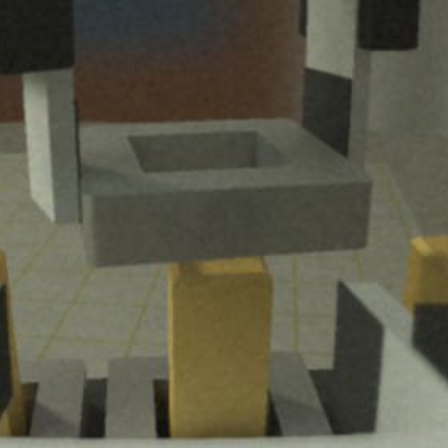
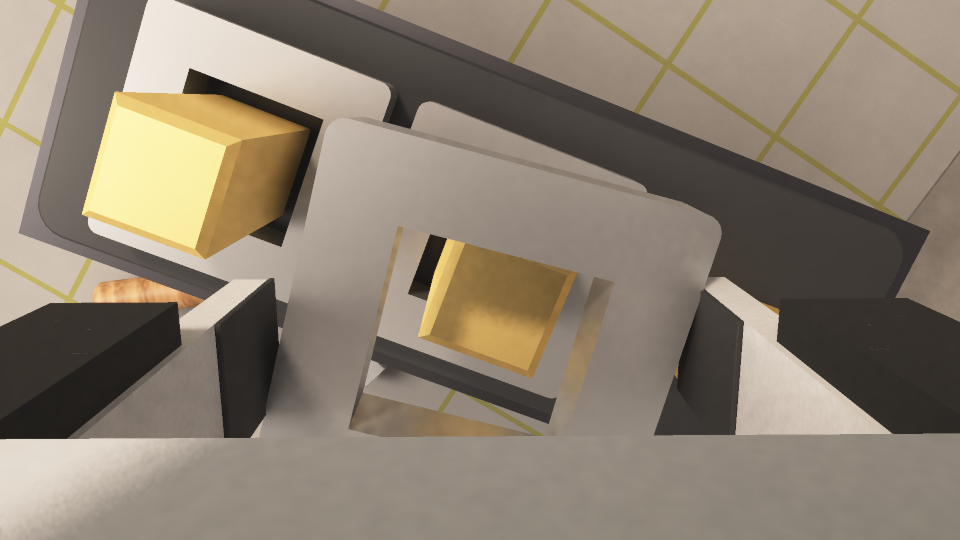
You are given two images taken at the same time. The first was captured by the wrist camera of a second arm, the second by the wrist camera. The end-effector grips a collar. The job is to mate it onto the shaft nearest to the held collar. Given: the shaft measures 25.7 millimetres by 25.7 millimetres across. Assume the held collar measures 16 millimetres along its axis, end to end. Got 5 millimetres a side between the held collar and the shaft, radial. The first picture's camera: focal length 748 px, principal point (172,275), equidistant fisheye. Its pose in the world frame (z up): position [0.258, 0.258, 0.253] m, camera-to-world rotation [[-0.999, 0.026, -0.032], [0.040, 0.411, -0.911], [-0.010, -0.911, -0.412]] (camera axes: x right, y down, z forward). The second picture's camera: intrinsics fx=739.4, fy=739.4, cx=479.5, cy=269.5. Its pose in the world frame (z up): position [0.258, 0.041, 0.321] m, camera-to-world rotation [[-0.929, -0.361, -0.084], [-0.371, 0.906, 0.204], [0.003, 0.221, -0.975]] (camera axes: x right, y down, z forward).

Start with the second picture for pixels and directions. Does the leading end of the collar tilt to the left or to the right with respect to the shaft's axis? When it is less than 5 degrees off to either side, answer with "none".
none
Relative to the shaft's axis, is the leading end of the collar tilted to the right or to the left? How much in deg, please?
0 degrees
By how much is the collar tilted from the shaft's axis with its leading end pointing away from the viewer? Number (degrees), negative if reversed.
0
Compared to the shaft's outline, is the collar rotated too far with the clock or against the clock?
against
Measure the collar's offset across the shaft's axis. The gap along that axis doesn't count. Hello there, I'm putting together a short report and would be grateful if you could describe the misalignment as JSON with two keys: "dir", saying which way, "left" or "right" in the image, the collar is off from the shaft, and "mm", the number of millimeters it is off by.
{"dir": "left", "mm": 4.0}
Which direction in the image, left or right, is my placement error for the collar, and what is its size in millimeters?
Left, 4.0 mm
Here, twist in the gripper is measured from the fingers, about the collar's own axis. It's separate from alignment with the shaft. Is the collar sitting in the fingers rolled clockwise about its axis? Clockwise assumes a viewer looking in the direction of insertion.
yes
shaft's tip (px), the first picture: (218,256)
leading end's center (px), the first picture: (205,210)
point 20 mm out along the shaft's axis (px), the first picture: (218,184)
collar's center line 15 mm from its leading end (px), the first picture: (206,153)
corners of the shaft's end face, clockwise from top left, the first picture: (174,242), (252,240), (265,271), (179,274)
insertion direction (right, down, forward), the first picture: [0.01, 0.91, 0.41]
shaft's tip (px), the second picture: (497,305)
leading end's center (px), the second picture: (478,328)
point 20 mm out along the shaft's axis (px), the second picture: (500,335)
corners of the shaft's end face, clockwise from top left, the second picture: (467,237), (567,275), (527,370), (429,334)
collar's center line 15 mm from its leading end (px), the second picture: (478,355)
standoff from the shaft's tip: 13.8 mm
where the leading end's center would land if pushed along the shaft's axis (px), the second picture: (478,308)
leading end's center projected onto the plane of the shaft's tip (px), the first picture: (205,259)
